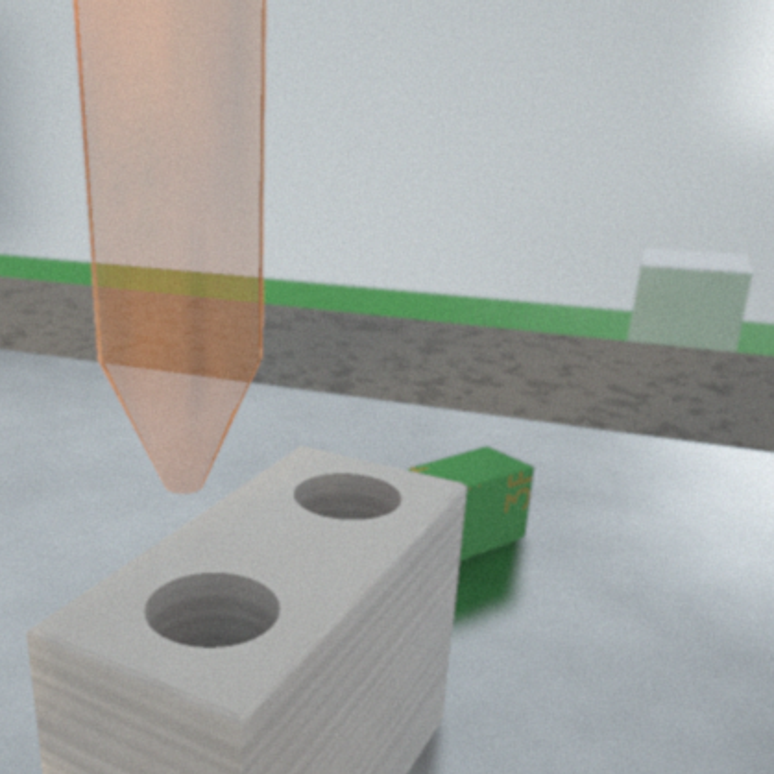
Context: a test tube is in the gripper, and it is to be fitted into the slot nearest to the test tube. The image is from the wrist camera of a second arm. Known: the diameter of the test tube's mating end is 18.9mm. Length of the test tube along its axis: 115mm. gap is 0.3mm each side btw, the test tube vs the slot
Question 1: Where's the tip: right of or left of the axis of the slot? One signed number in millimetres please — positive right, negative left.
-3.3
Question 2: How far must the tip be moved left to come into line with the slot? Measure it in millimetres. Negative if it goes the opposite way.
-3.3
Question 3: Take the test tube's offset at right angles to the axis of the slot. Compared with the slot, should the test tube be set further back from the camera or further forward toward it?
Further back
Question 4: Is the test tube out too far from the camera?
No
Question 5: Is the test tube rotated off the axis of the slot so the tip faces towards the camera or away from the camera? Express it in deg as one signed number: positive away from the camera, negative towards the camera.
2.6
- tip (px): (184,485)
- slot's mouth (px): (212,607)
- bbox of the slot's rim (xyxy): [144, 572, 279, 647]
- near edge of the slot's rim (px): (214,648)
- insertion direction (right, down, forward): [0.01, 0.92, 0.38]
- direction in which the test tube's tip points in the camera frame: [0.00, 0.91, 0.43]
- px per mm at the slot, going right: 7.0
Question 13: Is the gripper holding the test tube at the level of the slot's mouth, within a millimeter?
no
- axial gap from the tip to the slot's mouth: 23.6 mm
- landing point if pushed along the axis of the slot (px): (189,644)
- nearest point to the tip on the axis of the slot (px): (209,456)
